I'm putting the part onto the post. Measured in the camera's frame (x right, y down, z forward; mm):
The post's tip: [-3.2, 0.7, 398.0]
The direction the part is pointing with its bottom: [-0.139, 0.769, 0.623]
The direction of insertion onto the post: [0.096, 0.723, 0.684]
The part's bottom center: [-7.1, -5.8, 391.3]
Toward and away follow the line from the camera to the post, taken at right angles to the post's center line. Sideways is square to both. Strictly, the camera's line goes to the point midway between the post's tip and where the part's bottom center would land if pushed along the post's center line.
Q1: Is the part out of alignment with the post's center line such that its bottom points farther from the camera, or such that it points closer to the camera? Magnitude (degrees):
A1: 3.0° closer
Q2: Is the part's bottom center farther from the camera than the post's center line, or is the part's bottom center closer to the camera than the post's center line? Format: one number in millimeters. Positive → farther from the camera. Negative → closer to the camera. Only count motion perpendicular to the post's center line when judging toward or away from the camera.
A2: 0
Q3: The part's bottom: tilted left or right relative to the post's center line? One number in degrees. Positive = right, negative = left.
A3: -13.9
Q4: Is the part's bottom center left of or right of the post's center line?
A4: Left
